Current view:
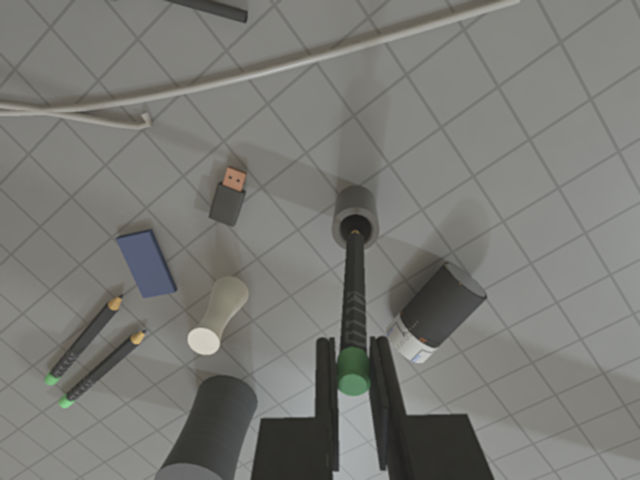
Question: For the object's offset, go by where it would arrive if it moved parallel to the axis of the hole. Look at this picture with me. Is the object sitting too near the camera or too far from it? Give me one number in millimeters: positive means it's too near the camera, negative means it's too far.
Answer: +1 mm

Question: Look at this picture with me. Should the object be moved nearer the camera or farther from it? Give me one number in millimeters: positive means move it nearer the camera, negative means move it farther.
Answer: -1 mm
